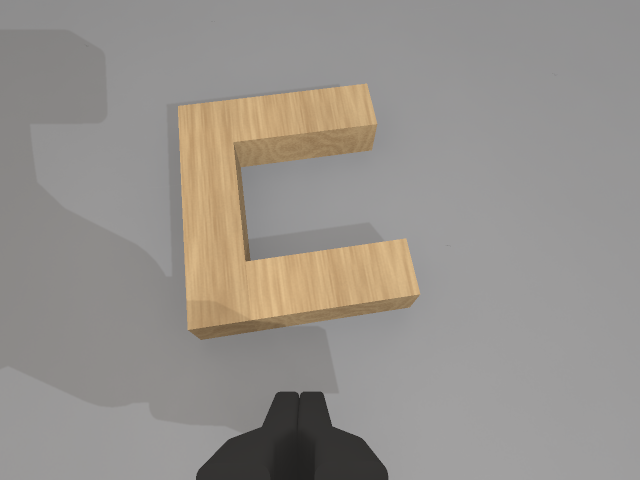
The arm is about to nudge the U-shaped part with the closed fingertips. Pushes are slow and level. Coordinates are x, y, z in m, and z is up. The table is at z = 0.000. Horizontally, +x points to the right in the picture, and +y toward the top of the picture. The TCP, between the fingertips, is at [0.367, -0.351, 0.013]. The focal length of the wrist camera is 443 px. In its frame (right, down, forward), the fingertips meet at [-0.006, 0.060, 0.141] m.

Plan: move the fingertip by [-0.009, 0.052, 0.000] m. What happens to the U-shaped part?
It slides along with almost no turn.

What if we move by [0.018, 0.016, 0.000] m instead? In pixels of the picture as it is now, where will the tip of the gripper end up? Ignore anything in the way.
[354, 376]

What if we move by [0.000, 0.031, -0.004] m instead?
[301, 331]
